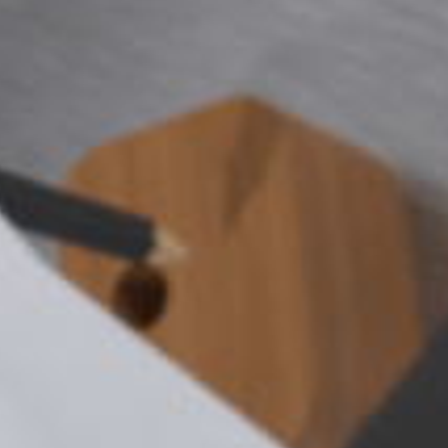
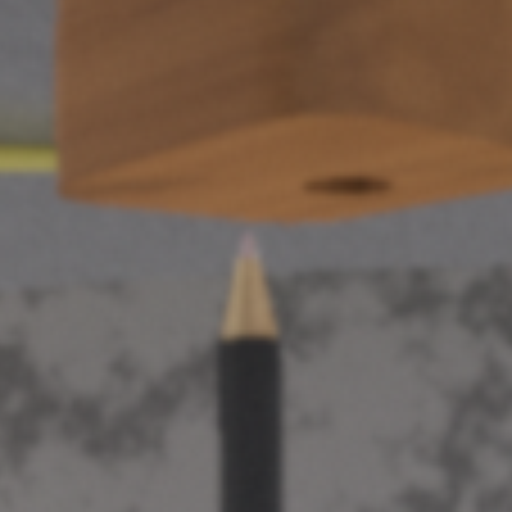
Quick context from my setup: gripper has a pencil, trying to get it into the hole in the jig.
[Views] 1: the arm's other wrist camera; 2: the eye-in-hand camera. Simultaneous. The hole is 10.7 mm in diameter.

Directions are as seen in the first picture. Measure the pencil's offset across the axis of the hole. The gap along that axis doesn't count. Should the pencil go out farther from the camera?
Yes
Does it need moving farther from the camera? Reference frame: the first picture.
Yes.
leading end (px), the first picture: (188, 255)
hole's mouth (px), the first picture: (139, 297)
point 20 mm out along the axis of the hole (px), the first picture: (54, 274)
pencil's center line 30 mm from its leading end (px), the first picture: (52, 213)
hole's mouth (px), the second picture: (348, 186)
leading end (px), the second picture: (248, 232)
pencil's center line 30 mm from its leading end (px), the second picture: (251, 501)
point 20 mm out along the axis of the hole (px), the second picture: (351, 355)
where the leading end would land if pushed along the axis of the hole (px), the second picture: (247, 174)
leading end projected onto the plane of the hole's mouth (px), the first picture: (214, 263)
